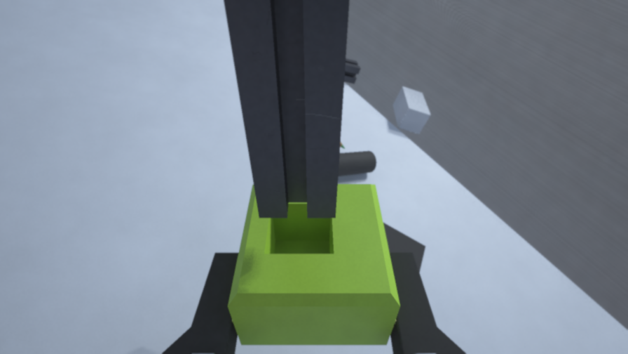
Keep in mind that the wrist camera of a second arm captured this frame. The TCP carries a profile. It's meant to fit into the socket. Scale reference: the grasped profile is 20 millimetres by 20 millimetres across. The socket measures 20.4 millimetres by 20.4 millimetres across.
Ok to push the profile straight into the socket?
Yes. It's lined up and straight, so slide it straight in.
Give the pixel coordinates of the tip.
(298, 191)
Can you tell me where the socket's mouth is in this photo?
(300, 227)
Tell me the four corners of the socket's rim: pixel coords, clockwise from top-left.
(271, 203), (331, 203), (333, 254), (264, 254)
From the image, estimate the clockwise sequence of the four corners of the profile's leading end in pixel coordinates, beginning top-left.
(267, 168), (332, 168), (335, 218), (259, 218)
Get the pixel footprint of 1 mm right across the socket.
3.2
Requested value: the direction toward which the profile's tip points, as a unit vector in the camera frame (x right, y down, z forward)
[0.00, 0.75, 0.66]
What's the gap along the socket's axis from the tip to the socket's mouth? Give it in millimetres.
15.6 mm
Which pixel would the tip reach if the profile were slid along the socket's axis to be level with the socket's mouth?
(300, 227)
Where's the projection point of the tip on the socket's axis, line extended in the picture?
(298, 191)
